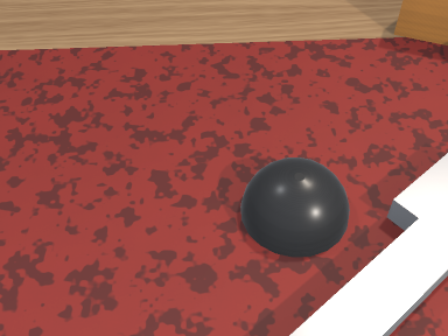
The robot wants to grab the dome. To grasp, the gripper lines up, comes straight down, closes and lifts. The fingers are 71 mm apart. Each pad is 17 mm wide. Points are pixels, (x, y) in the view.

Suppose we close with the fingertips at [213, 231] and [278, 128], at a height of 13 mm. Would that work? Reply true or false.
false
